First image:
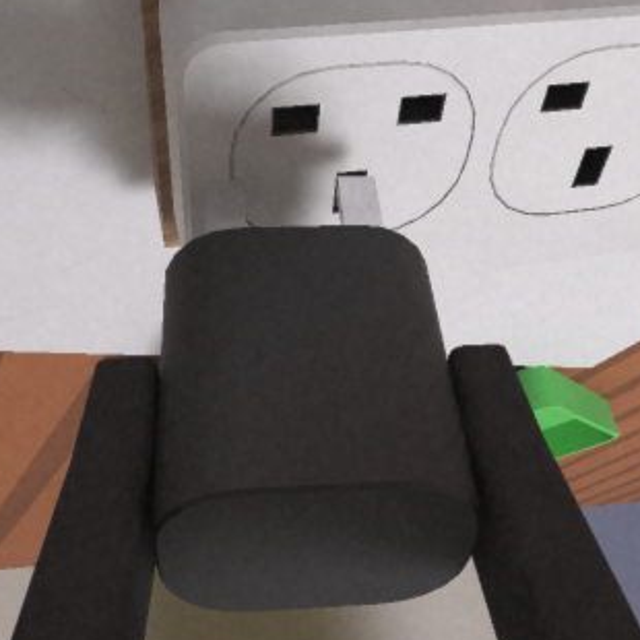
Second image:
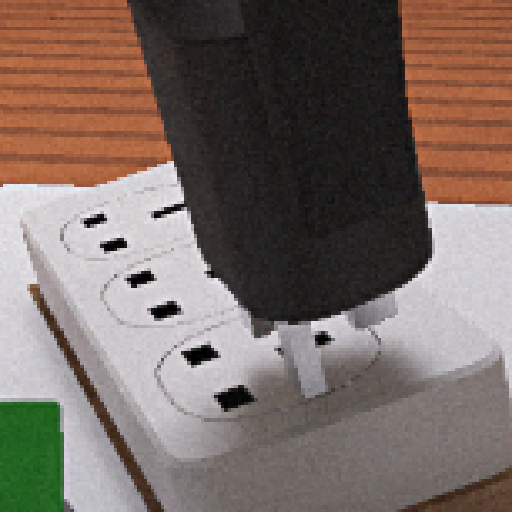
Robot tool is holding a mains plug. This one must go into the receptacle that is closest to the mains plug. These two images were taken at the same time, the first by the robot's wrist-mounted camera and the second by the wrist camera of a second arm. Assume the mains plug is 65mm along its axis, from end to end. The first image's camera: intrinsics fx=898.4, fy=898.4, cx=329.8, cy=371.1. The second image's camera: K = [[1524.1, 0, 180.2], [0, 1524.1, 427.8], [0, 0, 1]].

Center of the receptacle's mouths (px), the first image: [353, 159]
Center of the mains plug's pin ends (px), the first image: [290, 228]
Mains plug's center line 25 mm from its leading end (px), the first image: [299, 330]
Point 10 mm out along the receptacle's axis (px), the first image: [368, 197]
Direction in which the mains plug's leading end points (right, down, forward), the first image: [-0.08, -0.76, 0.64]
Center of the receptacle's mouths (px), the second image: [265, 358]
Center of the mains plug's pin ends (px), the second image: [333, 336]
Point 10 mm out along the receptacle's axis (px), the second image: [253, 307]
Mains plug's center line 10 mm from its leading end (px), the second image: [322, 288]
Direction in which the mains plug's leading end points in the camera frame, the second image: [0.25, 0.78, 0.58]
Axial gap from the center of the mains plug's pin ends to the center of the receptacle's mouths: 0.0051 m
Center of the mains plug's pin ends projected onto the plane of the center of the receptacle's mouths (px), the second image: [339, 362]
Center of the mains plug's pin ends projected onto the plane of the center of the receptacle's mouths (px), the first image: [285, 208]

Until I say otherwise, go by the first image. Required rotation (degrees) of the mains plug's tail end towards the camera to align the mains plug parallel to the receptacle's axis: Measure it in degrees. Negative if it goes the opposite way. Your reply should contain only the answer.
-5.7

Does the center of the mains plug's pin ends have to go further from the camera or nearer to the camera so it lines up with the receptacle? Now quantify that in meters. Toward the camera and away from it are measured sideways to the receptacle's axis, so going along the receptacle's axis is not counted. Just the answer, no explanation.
Nearer, 0.0056 m

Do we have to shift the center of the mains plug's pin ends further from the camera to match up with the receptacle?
No

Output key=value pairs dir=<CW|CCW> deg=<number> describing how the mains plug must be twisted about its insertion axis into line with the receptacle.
dir=CW deg=2.0

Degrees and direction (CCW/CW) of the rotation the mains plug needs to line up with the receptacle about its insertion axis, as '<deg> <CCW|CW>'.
2.0 CW

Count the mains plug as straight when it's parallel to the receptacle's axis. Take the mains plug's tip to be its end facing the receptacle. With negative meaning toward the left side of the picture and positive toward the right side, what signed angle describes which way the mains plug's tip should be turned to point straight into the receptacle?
-7.8°

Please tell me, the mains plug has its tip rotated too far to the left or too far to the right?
Too far to the right.

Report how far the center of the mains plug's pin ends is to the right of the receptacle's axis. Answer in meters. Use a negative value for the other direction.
-0.0145

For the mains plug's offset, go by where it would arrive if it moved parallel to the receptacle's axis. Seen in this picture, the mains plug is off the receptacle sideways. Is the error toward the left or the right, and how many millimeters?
Toward the left, 14.5 mm
